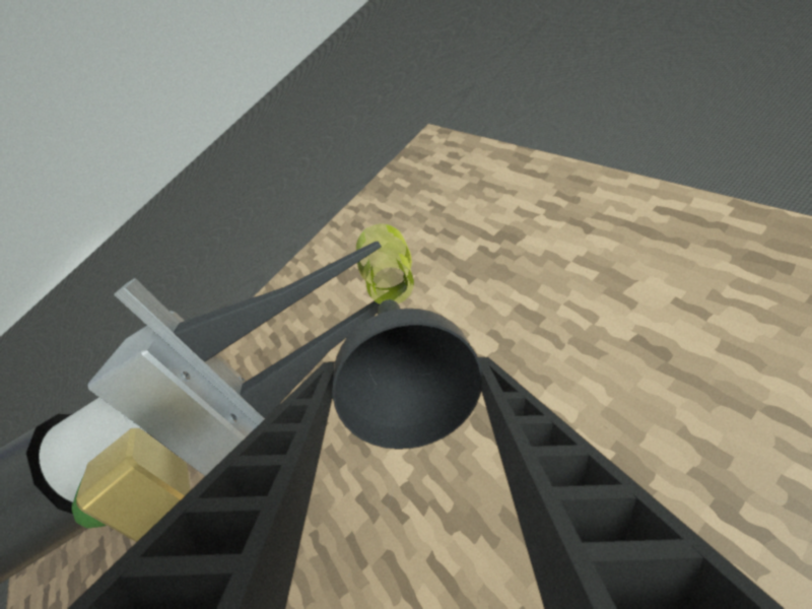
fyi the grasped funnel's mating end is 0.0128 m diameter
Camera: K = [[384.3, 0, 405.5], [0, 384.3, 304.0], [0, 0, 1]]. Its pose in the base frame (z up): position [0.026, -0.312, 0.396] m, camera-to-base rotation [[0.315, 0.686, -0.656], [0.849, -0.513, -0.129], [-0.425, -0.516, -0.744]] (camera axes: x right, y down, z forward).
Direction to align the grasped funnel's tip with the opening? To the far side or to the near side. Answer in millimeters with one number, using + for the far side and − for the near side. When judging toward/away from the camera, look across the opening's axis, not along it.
-1
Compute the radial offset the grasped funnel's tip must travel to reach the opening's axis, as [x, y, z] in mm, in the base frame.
[0.2, 3.5, -0.5]
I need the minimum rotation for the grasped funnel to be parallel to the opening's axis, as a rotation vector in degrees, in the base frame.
[1, 3, -2]
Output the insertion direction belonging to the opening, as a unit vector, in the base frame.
[-0.93, 0.00, -0.36]
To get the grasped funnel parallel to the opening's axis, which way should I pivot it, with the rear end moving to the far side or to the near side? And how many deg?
Far side, 4 degrees
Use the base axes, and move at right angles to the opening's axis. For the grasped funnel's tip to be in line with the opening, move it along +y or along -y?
+y
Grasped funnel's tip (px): x=388, y=310
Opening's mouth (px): x=390, y=284
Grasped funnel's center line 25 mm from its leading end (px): x=395, y=335
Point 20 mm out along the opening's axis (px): x=394, y=301
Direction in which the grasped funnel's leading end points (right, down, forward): [-0.14, -0.39, 0.91]
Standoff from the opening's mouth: 25 mm
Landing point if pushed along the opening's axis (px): x=383, y=286
